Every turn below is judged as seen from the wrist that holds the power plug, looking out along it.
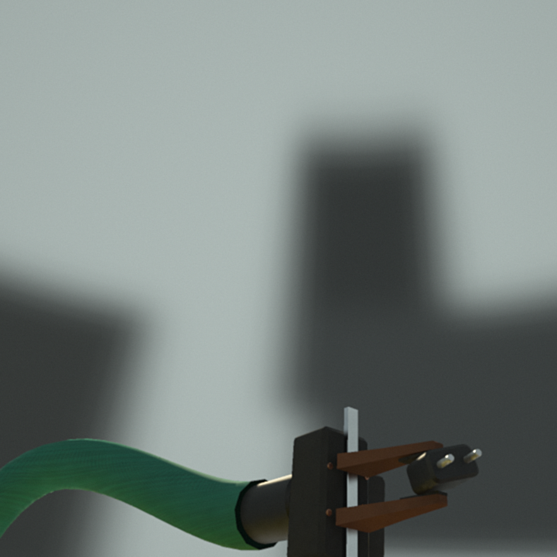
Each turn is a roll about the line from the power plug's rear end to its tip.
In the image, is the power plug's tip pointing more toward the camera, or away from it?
toward
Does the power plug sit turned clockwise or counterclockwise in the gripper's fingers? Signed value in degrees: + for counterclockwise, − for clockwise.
-17
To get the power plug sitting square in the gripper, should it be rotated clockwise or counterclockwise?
counterclockwise
